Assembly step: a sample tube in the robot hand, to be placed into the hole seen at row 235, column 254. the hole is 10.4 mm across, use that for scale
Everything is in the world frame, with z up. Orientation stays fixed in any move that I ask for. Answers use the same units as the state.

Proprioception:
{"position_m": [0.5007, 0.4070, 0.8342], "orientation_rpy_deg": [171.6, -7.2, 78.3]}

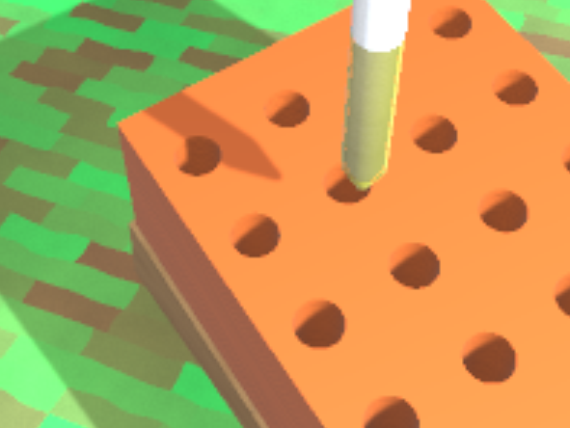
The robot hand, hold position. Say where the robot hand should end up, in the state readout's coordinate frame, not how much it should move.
[0.5007, 0.4070, 0.8342]
